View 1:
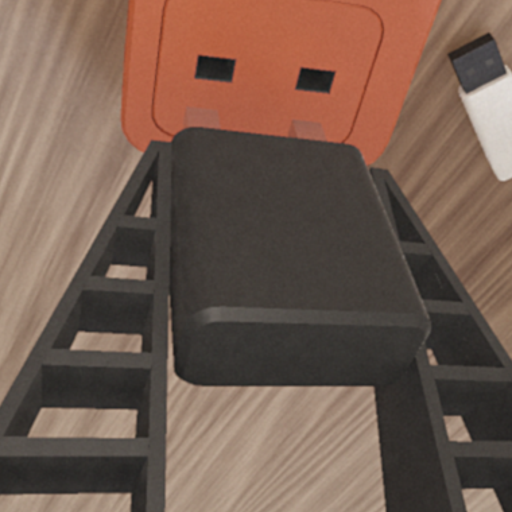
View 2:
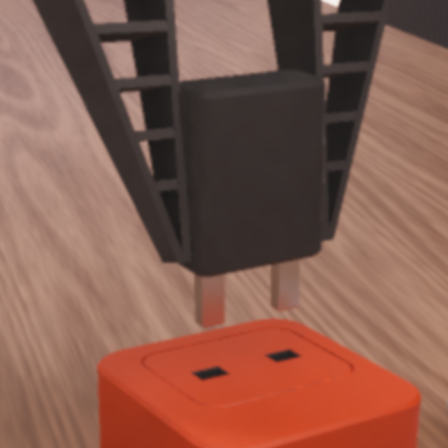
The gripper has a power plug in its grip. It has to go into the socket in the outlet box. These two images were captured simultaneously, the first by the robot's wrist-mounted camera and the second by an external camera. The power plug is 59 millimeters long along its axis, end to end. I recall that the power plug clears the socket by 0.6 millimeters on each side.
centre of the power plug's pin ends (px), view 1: (252, 121)
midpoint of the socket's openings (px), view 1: (266, 74)
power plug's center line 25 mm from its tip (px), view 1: (271, 201)
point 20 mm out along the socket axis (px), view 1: (279, 128)
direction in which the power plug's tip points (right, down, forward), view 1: [-0.18, -0.64, 0.74]
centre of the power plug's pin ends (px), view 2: (248, 315)
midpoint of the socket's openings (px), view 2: (247, 364)
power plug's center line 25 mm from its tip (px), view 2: (247, 220)
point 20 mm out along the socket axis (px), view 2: (249, 289)
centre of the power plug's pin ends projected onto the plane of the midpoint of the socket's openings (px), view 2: (247, 355)
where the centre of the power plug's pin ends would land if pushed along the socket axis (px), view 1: (247, 93)
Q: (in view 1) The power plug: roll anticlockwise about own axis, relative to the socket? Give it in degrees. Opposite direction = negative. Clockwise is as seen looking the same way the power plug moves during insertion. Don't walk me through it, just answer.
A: -2
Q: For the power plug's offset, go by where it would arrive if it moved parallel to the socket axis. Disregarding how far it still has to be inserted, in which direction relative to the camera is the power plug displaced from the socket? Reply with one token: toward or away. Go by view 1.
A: away
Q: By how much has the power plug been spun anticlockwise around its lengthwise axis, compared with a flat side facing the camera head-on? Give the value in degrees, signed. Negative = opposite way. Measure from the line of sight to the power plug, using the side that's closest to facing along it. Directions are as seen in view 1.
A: -24
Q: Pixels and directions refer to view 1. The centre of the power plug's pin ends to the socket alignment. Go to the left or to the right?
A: right
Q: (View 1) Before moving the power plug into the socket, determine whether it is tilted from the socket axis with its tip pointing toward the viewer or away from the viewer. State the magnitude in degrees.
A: 1 degree toward
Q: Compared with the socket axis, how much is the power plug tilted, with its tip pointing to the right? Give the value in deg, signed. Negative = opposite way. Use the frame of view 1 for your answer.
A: -1
